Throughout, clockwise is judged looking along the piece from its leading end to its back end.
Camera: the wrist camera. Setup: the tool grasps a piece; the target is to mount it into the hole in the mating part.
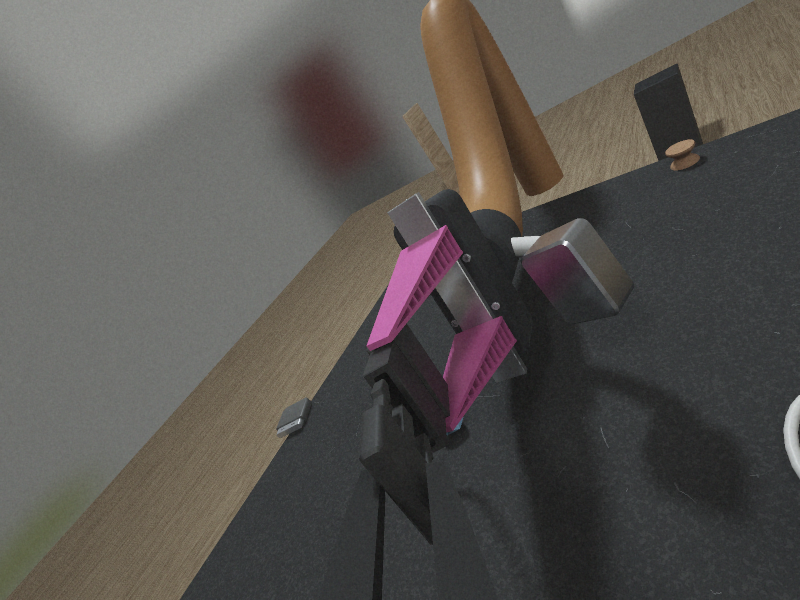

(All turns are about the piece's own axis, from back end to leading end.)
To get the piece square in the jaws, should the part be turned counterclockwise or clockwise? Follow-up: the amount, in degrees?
Counterclockwise, 26.2 deg
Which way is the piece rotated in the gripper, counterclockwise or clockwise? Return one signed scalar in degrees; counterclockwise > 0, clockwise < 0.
-26.2
